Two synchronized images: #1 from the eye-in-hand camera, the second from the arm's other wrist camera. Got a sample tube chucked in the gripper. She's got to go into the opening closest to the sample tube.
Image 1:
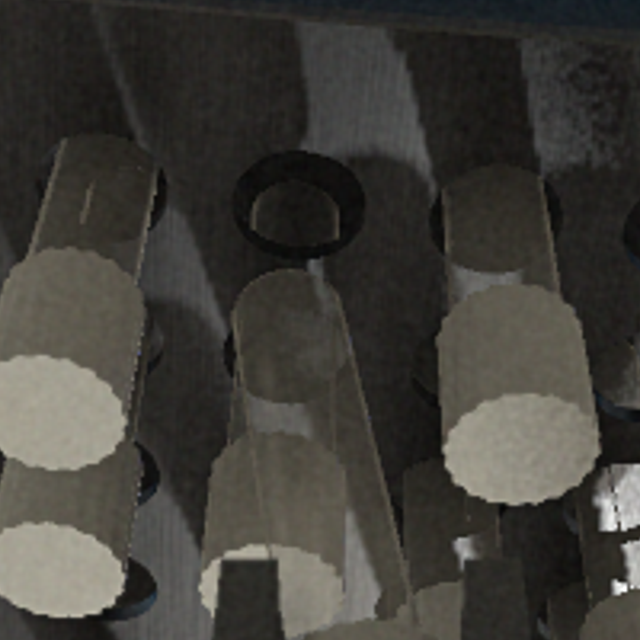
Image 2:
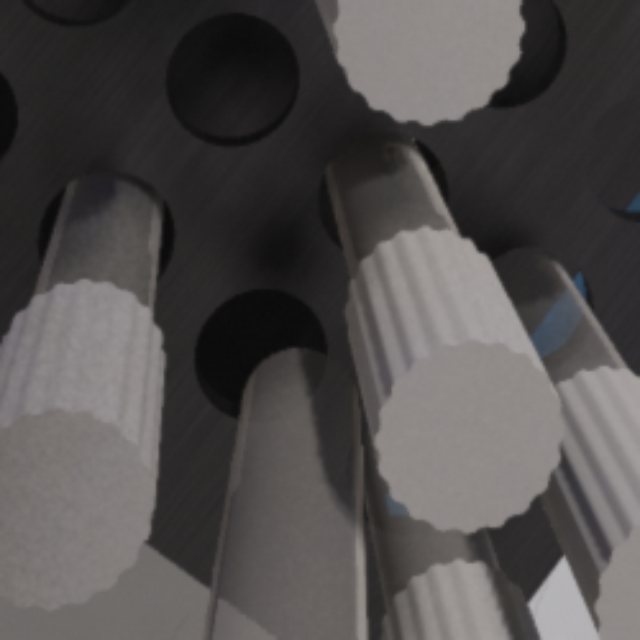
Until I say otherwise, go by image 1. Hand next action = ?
Tilt the sample tube's tail end 9° left, pivoting on its leading end. Move the sample tube 4 mm to the near side. Then push it straight in.
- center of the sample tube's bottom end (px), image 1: [286, 309]
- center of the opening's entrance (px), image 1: [299, 206]
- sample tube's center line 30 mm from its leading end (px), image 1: [330, 536]
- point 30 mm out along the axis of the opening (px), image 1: [286, 411]
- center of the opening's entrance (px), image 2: [261, 355]
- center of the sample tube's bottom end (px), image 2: [301, 403]
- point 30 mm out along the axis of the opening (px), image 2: [283, 635]
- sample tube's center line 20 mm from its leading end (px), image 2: [289, 582]
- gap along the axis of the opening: 11 mm
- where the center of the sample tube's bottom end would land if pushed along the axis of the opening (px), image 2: [291, 325]
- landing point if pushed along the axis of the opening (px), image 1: [290, 239]

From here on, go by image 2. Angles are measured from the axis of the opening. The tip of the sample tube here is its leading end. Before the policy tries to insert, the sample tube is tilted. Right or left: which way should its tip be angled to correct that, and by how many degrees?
Left, 7 degrees

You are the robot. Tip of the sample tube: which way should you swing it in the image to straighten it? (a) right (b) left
b
